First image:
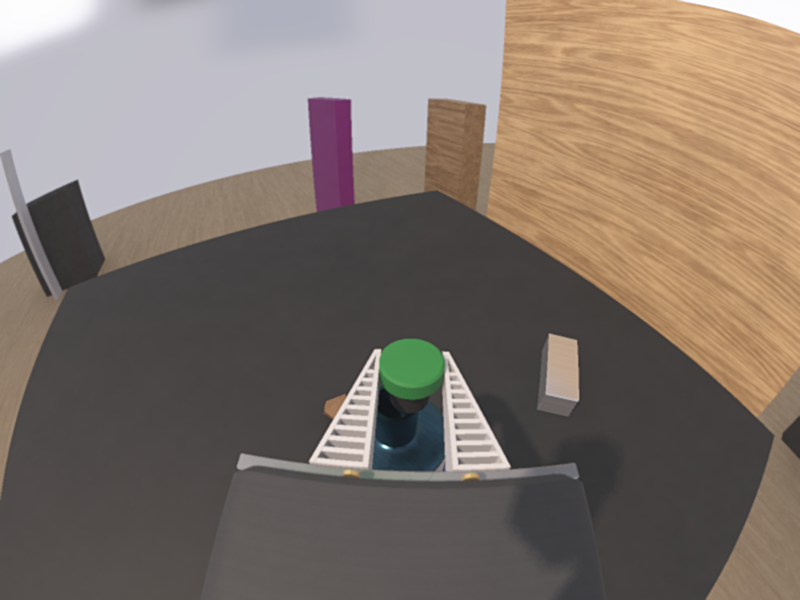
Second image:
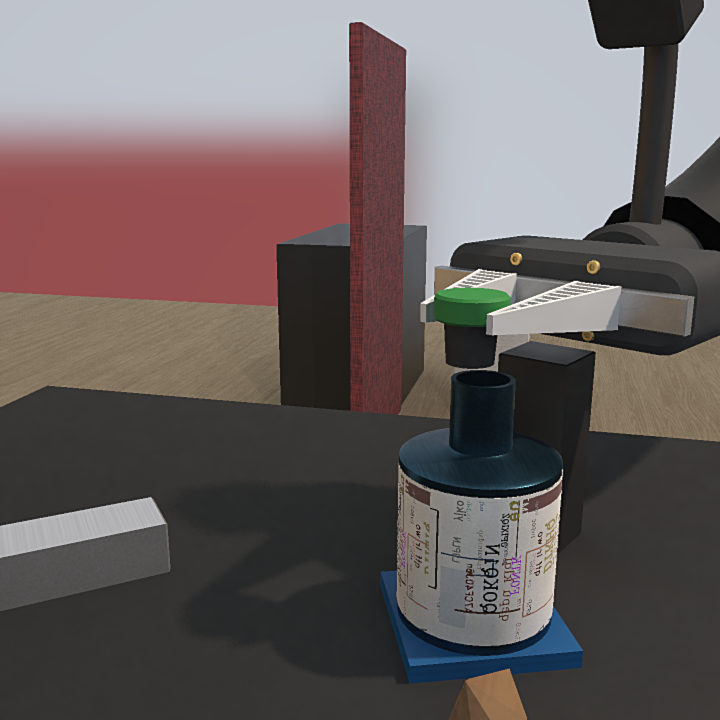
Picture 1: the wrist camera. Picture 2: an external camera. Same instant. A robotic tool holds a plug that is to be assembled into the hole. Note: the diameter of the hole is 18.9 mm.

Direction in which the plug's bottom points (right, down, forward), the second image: [0.00, 0.97, 0.26]

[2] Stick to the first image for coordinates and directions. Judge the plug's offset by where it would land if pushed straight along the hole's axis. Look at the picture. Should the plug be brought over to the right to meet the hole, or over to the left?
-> left

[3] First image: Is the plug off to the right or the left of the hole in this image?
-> The right
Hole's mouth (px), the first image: (394, 401)
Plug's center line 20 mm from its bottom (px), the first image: (411, 367)
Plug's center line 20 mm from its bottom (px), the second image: (471, 306)
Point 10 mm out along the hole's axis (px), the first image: (394, 387)
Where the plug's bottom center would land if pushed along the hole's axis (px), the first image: (409, 403)
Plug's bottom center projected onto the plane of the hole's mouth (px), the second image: (469, 374)
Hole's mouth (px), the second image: (483, 378)
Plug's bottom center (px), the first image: (409, 397)
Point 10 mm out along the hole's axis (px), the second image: (484, 350)
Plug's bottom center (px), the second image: (469, 362)
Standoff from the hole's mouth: 4.4 mm

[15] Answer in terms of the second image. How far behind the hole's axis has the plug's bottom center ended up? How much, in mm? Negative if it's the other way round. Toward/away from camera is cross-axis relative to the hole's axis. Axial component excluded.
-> 4.5

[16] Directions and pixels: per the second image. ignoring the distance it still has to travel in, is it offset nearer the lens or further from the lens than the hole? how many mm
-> further from the lens, 4.5 mm
